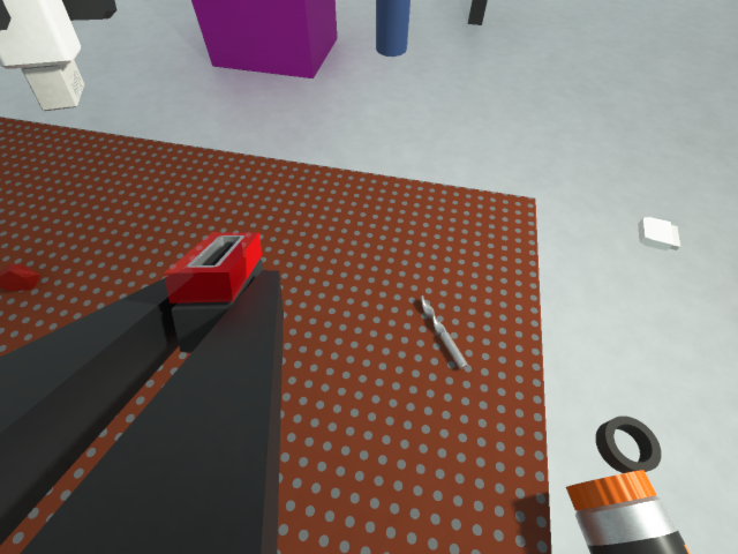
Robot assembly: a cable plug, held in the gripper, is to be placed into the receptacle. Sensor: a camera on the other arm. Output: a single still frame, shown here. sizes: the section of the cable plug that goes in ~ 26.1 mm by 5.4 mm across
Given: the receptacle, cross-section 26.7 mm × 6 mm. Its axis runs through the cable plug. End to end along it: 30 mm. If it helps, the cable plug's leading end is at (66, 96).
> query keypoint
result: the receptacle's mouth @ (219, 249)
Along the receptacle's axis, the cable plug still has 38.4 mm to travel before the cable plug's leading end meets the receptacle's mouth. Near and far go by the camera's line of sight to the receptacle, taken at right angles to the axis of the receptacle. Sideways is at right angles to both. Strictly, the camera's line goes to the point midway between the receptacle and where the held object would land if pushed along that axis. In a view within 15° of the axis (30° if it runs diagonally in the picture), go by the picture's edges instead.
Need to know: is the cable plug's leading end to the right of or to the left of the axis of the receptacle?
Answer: Left

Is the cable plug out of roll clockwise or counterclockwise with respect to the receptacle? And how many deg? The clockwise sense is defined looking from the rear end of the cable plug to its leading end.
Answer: Counterclockwise, 25°

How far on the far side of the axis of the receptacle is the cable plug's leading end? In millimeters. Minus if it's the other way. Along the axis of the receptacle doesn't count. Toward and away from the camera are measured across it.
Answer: -4.8

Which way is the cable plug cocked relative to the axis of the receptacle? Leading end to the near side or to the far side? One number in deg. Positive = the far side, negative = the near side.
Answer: 12

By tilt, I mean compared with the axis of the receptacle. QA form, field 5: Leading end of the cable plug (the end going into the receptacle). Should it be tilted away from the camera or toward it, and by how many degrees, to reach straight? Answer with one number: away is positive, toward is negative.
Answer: -12°

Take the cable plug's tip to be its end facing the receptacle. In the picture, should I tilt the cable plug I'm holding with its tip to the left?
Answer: Yes

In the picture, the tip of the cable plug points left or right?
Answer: right

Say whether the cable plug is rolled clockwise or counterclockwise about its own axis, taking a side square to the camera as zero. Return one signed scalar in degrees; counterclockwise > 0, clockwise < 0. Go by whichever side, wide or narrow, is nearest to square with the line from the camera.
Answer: -8

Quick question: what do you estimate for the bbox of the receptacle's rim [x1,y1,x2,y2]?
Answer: [190, 236, 241, 266]

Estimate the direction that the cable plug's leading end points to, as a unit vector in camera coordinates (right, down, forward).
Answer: [0.03, 0.80, 0.60]

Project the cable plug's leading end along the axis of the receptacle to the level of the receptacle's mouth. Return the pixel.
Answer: (113, 270)

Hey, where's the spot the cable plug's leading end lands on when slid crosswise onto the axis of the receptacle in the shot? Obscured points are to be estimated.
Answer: (196, 101)
